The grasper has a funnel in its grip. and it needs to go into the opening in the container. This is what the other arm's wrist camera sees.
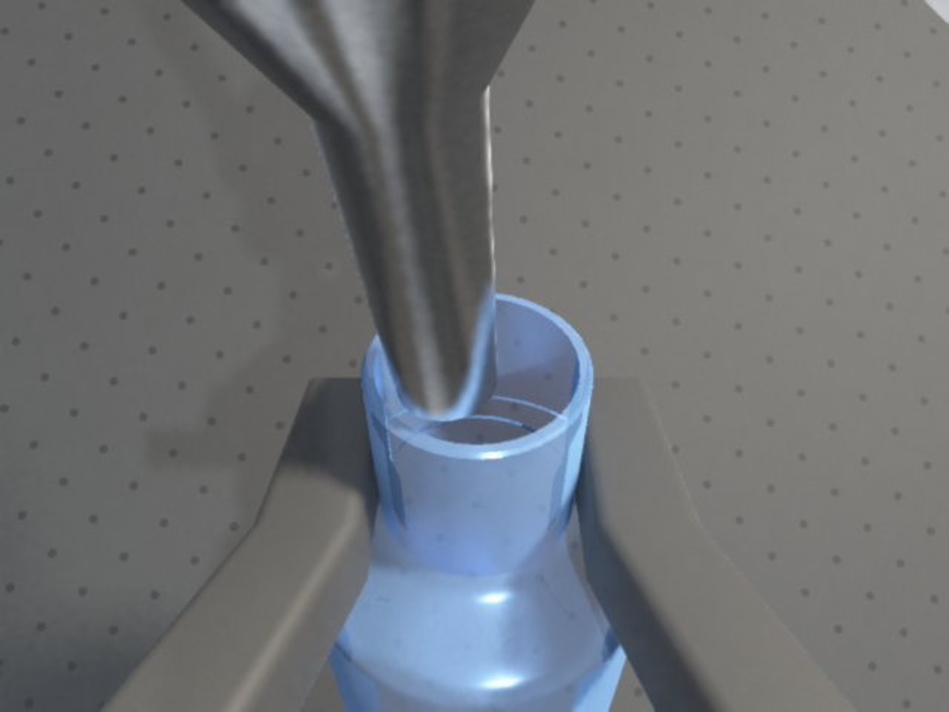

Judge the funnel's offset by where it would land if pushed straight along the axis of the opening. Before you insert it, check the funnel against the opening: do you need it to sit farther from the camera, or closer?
Farther

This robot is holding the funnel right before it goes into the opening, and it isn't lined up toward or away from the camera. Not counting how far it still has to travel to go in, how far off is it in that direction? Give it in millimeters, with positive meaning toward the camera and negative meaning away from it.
+5.0 mm

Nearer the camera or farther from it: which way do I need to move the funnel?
Farther from it.

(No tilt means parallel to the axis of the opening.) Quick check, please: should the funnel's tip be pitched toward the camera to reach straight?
Yes

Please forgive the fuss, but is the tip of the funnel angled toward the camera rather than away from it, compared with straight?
No

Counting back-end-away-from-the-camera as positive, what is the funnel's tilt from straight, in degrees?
-3 degrees

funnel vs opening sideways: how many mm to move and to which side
3.3 mm, right

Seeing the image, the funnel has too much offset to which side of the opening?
The left

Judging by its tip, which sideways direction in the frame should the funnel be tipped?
Left

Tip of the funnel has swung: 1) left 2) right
2

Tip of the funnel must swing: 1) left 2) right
1
